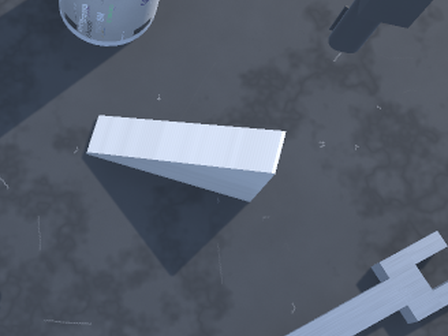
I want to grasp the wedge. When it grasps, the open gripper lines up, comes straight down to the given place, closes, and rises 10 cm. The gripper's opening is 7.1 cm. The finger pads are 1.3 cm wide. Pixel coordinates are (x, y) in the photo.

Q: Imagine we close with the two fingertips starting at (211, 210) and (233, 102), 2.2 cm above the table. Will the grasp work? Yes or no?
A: Yes
